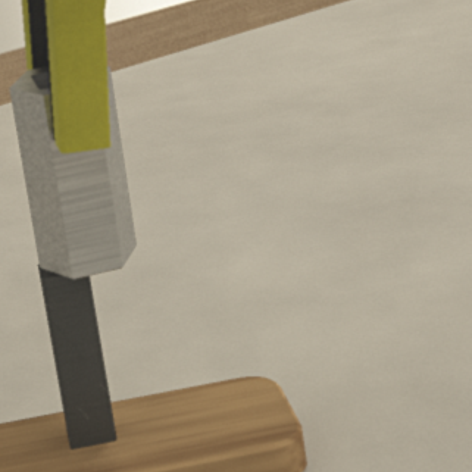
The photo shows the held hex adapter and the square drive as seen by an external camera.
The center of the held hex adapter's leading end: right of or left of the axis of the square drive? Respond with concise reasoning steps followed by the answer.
Lower end at [88, 257], square drive at [62, 266]
Gap along the axis ≈ 0.9 mm
Pushed straight on, it lands at [89, 262]
Its miss has a component of 27.1 px right
Scale that way ≈ 5.13 px/mm
Offset = 27.1 / 5.13 = 5.3 mm
Answer: right
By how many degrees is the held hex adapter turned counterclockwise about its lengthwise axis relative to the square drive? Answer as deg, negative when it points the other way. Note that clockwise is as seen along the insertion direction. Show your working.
Across its lower end, its midline runs from [43, 268] to [134, 247]
Matched to the square drive, that would run from [42, 265] to [134, 249]
So it's rolled about 6° counterclockwise
Answer: 6
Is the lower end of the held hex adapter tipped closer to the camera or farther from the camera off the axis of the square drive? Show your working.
If it were straight, the held hex adapter would be seen about 71° from end-on
It's seen about 66° from end-on
Its top leans 71 - 66 = 5° closer to the camera, so its lower end points farther from the camera
Answer: farther
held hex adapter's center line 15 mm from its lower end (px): [77, 186]
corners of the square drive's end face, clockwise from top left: [37, 263], [84, 254], [88, 270], [40, 279]
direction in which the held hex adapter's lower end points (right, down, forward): [0.14, 0.94, 0.30]
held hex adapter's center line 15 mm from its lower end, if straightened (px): [76, 184]
